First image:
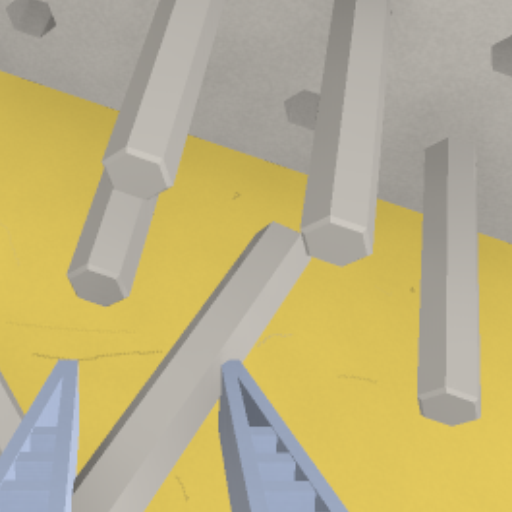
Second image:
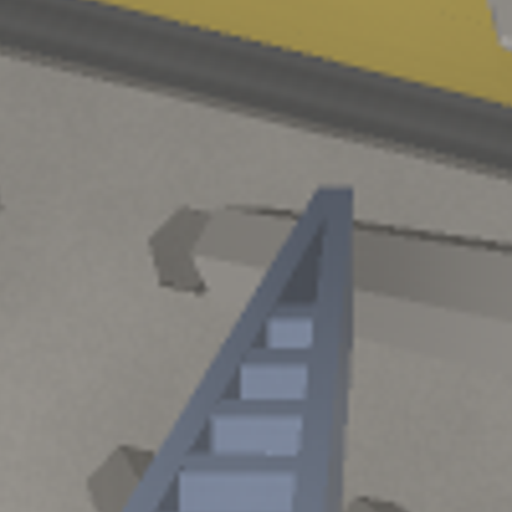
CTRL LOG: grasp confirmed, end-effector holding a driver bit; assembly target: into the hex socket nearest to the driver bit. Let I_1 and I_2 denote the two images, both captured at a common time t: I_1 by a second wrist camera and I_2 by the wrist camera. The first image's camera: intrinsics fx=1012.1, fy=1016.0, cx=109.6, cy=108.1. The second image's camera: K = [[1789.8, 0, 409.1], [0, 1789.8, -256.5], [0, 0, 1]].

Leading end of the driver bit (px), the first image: (285, 243)
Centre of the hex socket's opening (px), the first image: (309, 110)
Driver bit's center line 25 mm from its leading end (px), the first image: (205, 356)
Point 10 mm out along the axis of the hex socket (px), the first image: (303, 150)
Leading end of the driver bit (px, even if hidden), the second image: (234, 252)
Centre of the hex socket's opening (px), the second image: (191, 250)
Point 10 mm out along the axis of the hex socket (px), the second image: (203, 253)
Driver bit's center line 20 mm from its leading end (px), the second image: (345, 274)
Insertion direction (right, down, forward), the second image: [-0.23, 0.24, 0.95]
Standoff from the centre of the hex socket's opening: 29.9 mm
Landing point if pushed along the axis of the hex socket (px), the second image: (196, 242)
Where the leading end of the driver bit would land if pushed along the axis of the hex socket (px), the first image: (306, 113)
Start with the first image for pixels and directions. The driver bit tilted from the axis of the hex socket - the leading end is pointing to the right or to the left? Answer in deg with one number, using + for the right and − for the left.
19
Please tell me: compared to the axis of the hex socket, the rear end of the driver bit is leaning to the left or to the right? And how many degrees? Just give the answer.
19 deg left
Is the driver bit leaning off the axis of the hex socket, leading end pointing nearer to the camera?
No
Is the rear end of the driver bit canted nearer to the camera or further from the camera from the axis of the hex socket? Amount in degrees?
4 deg nearer
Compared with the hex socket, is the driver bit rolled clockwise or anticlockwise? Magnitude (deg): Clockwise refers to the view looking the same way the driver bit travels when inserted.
13 deg anticlockwise
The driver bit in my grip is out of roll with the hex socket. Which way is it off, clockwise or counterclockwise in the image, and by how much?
Counterclockwise, by 13°.
